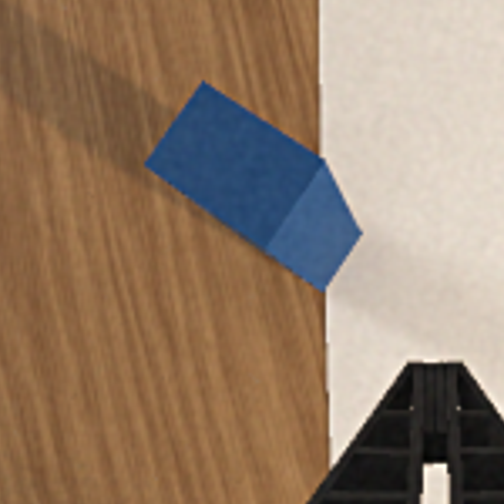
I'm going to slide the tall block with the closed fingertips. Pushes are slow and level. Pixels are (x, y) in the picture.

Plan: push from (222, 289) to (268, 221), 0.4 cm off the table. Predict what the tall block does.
It slides, and turns clockwise by about 25° (seen from above).
